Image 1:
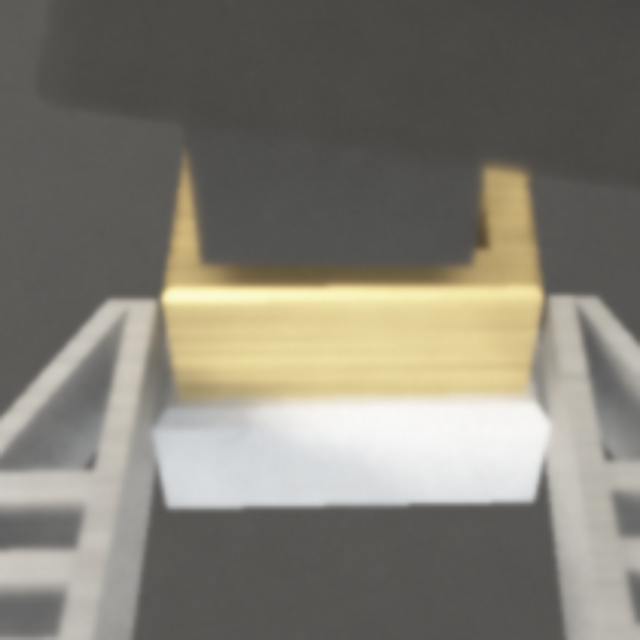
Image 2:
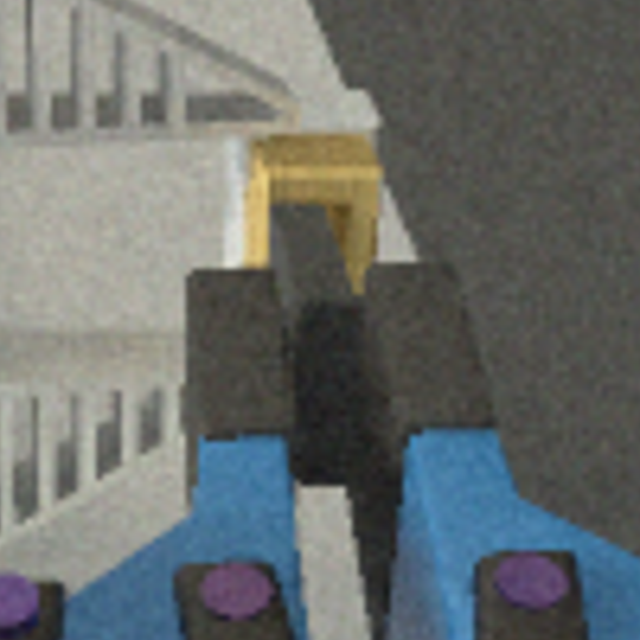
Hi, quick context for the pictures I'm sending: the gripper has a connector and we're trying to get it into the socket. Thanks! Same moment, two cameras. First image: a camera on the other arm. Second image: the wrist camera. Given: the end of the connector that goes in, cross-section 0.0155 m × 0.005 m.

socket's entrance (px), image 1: (355, 209)
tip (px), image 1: (339, 230)
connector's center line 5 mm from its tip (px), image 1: (339, 177)
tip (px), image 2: (290, 277)
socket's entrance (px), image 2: (317, 277)
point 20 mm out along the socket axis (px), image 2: (345, 364)
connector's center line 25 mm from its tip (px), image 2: (323, 389)
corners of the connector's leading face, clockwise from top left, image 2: (270, 201), (322, 202), (310, 349), (260, 349)
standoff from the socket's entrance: 2.1 mm
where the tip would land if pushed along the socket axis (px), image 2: (288, 269)
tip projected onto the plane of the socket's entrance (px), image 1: (339, 251)
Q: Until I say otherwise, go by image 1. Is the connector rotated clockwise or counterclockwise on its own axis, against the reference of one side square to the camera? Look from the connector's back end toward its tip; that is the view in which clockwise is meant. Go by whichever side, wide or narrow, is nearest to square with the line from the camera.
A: clockwise
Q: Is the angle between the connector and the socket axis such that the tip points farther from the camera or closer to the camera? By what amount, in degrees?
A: 0°
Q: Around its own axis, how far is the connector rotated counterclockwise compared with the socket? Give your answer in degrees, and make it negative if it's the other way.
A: -1
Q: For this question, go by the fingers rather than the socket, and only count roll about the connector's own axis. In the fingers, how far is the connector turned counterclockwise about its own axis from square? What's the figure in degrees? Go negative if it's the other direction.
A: -3
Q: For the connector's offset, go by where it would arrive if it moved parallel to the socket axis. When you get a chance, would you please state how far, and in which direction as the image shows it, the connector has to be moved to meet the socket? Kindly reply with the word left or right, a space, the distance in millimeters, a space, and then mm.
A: right 1.0 mm
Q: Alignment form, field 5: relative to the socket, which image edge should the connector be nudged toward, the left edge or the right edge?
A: Right edge
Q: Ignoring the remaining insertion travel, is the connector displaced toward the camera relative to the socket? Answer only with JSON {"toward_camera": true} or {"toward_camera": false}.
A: {"toward_camera": true}
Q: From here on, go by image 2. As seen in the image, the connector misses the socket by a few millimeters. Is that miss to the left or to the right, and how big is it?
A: To the left, 2.5 mm
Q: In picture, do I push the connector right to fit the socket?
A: Yes
